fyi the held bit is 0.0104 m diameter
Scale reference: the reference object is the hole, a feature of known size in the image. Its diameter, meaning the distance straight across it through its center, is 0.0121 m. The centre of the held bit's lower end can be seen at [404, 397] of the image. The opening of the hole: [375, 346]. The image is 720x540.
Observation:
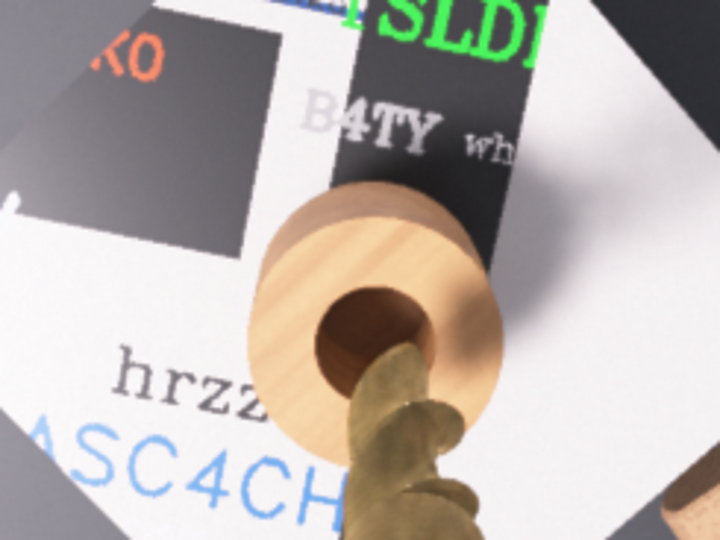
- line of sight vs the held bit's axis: 12 degrees
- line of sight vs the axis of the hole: 11 degrees
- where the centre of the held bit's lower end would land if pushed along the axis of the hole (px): [399, 363]
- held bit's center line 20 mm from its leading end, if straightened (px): [411, 450]
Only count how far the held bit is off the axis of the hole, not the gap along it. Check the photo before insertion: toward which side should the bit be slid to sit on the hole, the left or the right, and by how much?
The left, 2 mm
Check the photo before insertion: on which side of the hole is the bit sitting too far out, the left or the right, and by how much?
The right, 2 mm
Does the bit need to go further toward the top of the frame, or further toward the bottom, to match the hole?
Further toward the top
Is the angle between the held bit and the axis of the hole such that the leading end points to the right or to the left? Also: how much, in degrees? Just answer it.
right, 1 degree
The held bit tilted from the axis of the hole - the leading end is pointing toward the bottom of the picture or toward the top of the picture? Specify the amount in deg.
down, 1 degree
